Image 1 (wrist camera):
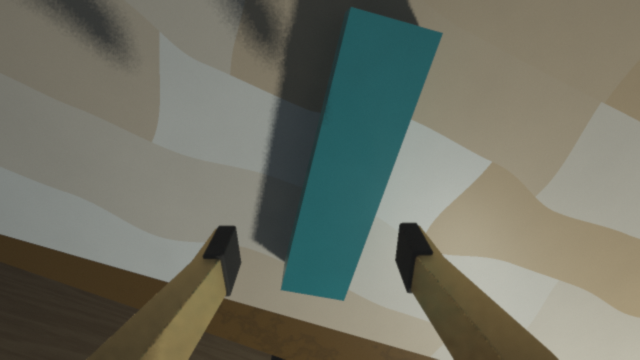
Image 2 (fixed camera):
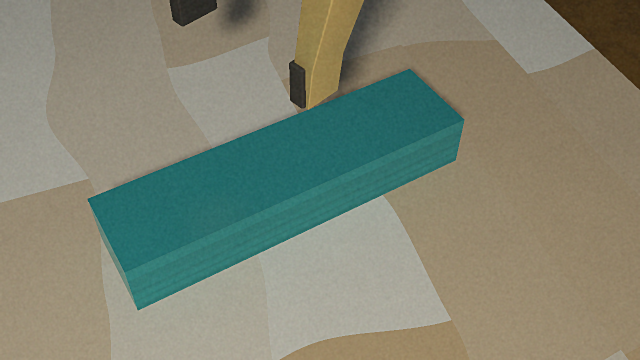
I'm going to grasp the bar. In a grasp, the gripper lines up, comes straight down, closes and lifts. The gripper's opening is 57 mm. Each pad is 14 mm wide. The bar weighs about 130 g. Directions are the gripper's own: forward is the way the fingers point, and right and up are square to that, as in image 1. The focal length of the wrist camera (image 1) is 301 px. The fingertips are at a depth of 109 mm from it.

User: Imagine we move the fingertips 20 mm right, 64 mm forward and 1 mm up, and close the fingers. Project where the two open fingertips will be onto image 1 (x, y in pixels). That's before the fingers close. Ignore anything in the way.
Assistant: [301, 172] and [404, 170]

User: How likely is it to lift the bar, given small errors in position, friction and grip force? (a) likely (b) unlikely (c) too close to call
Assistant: c

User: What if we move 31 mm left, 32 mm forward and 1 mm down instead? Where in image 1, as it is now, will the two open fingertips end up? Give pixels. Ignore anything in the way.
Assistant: [188, 204] and [312, 202]

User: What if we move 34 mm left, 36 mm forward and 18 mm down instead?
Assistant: [190, 231] and [306, 229]

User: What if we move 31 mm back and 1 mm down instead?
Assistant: [212, 317] and [425, 313]

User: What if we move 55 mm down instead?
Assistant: [254, 348] and [384, 346]

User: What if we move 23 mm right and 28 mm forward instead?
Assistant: [305, 205] and [432, 203]

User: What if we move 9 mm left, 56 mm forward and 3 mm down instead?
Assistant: [247, 186] and [353, 184]

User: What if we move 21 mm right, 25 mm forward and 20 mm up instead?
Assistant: [297, 167] and [436, 165]
